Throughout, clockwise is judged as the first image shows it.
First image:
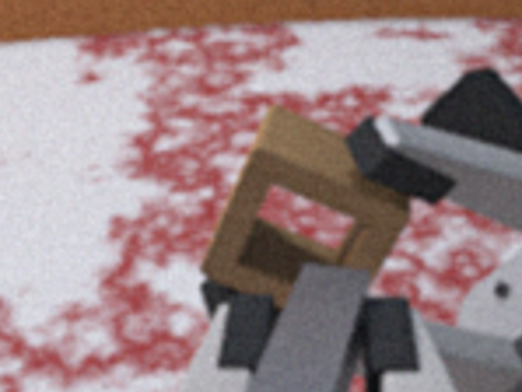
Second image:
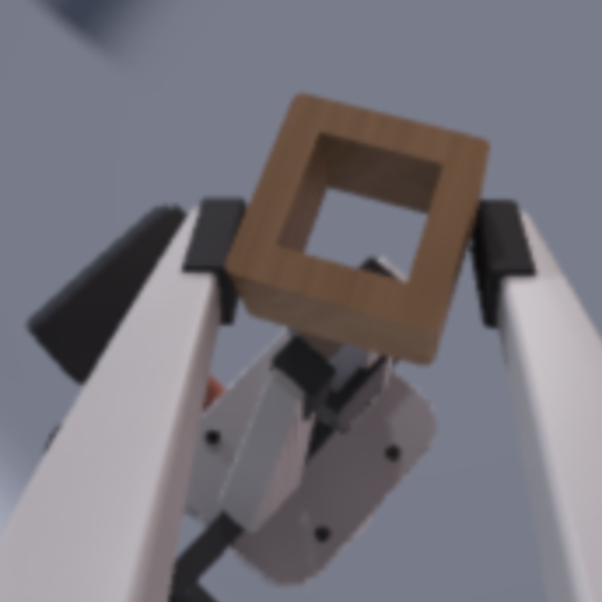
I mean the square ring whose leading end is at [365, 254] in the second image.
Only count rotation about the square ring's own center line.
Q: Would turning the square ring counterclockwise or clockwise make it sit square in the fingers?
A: Clockwise
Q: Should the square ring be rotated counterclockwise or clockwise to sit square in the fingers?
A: Clockwise
